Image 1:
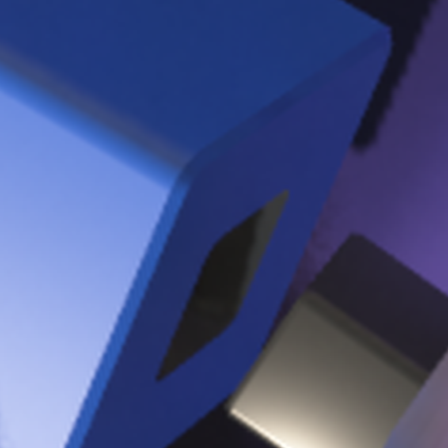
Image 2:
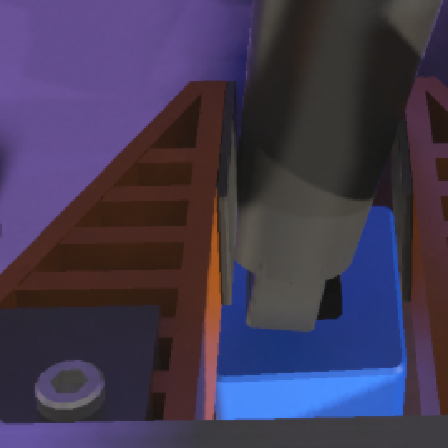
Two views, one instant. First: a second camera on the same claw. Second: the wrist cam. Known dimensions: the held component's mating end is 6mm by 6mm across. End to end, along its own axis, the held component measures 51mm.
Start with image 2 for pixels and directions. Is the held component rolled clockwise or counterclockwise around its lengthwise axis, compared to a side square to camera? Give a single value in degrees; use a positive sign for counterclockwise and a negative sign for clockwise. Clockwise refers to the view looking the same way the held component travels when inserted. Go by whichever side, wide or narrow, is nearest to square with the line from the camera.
10

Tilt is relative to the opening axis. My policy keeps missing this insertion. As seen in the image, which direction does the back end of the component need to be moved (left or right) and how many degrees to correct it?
Left, 10 degrees

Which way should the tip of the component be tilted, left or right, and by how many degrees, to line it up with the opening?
Right, 10 degrees

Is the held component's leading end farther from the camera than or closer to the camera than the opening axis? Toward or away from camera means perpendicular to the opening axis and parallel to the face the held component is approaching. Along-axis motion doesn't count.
closer

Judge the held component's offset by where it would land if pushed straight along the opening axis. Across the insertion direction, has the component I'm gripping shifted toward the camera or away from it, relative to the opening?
It has shifted toward the camera.

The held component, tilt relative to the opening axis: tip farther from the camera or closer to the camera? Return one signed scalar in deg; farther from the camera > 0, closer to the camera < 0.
-7

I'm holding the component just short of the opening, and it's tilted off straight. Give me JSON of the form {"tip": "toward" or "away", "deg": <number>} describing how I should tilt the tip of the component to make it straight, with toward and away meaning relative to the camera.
{"tip": "away", "deg": 7}

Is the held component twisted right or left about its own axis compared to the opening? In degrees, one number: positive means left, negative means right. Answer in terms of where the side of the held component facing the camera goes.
2

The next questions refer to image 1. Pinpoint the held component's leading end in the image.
(288, 318)

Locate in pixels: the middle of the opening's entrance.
(223, 284)

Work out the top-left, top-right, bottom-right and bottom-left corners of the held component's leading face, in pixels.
(357, 223), (274, 344), (217, 415), (304, 289)

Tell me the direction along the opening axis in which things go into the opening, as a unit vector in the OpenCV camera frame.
[-0.86, -0.48, 0.16]

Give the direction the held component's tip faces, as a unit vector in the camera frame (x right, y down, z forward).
[-0.82, -0.58, -0.01]

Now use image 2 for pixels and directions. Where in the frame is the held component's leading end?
(279, 302)

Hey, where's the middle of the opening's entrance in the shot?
(305, 287)

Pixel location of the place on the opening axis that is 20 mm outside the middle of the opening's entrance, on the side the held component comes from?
(302, 158)

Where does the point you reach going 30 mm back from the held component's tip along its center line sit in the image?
(334, 54)

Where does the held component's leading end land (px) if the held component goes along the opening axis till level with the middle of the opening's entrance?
(280, 323)

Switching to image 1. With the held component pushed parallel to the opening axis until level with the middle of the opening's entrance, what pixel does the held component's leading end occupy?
(200, 265)
